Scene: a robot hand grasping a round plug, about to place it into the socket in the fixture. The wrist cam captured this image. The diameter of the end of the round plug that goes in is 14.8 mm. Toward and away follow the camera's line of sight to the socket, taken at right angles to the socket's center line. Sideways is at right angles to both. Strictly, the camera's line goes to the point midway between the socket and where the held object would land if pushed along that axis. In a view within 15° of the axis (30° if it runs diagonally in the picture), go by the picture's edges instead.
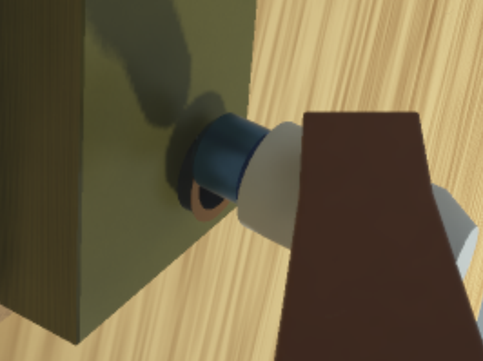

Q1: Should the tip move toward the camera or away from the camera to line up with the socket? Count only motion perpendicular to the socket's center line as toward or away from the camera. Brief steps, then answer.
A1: Tip at [208, 144], socket at [221, 172]
Gap along the axis ≈ 1.4 mm
Pushed straight in, it lands at [202, 142]
Its miss has a component of 28.4 px toward the camera
Scale that way ≈ 2.34 px/mm
Offset = 28.4 / 2.34 = 12.1 mm
=> Away
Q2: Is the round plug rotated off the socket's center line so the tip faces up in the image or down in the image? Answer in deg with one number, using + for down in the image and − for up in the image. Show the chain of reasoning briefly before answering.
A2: Tip at [208, 144]
50 mm back along its center line: [451, 259]
If it were straight, that would be at [457, 240]
The difference has a component of 20.9 px down in the image
At about 6.27 px/mm, that's 20.9 / 6.27 = 3.3 mm
Its tail end leans asin(3.3 / 50) = 4° that way, so its tip points up in the image
=> -4
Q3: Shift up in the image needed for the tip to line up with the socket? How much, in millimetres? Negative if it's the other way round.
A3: -4.0
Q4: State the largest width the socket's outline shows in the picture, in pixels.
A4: 79
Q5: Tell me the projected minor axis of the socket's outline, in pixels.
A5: 34
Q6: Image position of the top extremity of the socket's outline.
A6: [235, 136]
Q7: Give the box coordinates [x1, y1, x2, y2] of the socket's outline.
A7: [198, 135, 241, 209]
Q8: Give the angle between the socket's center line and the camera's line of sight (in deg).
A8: 63
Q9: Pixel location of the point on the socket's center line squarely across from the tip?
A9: [226, 174]
